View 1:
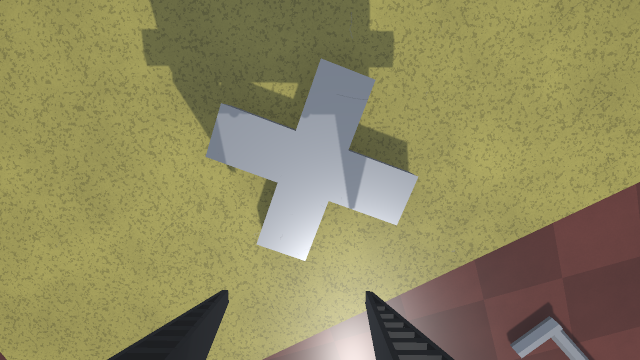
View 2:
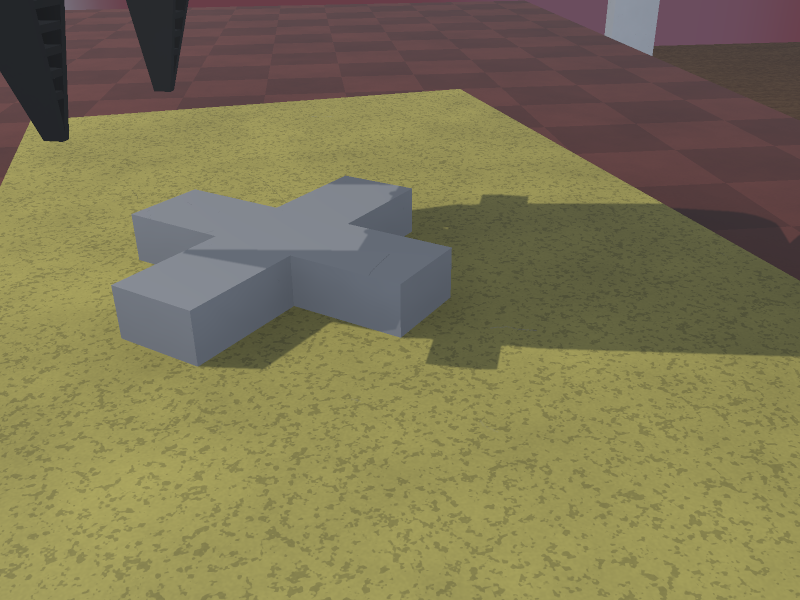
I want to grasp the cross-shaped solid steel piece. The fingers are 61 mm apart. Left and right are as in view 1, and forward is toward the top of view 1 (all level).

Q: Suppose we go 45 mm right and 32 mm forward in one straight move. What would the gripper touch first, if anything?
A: Nothing
